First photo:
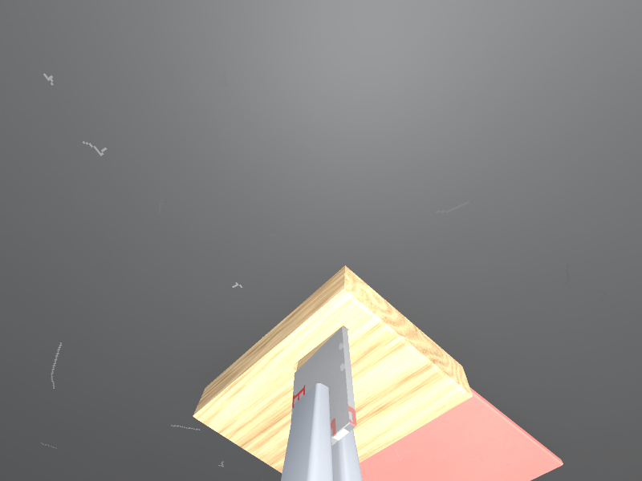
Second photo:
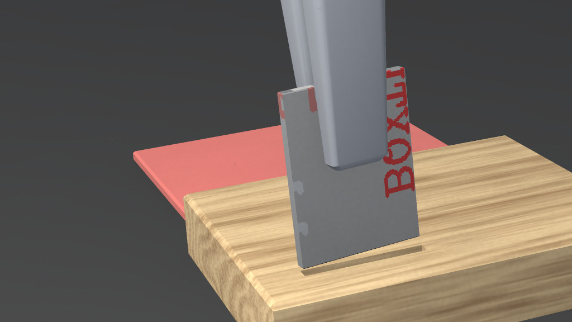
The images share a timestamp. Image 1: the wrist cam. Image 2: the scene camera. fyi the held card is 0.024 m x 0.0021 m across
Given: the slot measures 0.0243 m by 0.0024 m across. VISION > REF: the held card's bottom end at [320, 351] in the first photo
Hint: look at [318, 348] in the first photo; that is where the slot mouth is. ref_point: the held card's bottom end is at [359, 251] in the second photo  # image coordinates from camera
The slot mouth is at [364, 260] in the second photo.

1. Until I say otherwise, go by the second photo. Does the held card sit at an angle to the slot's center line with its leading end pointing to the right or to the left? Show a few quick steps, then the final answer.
Leading end at [359, 251]
10 mm back along its center line: [354, 199]
If it were straight, that would be at [357, 200]
The difference has a component of 3.4 px to the left
At about 5.61 px/mm, that's 3.4 / 5.61 = 0.6 mm
Its back end leans asin(0.6 / 10) = 3° that way, so its leading end points to the right
Answer: right
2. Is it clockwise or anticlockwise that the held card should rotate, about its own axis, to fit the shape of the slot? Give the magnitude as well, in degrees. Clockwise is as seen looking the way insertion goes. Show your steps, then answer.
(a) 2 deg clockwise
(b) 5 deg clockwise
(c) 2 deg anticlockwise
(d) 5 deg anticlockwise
Across its leading end, its midline runs from [300, 268] to [416, 235]
Matched to the slot, that would run from [298, 266] to [419, 236]
So it's rolled about 5° anticlockwise
Answer: b
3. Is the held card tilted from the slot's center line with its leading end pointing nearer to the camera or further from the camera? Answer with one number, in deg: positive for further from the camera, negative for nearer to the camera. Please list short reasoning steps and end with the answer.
If it were straight, the held card would be seen about 65° from end-on
It's seen about 69° from end-on
Its back end leans 69 - 65 = 4° further from the camera, so its leading end points nearer to the camera
Answer: -4
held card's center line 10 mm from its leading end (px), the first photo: [320, 377]
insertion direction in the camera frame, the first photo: [0.08, -0.44, 0.89]
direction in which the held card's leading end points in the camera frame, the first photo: [0.00, -0.47, 0.88]
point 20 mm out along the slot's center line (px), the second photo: [360, 157]
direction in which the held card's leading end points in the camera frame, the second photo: [0.12, 0.95, 0.28]
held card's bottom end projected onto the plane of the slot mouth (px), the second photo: [360, 261]
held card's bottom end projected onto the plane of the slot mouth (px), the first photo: [320, 347]
